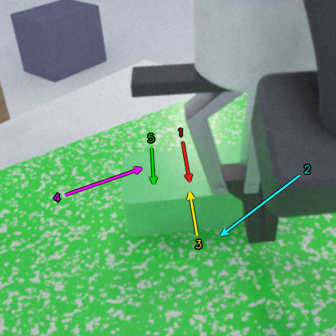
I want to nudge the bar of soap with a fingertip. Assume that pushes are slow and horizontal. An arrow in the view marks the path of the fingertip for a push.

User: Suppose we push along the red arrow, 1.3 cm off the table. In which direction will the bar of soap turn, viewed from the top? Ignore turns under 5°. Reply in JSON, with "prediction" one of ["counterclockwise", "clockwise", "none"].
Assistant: {"prediction": "none"}
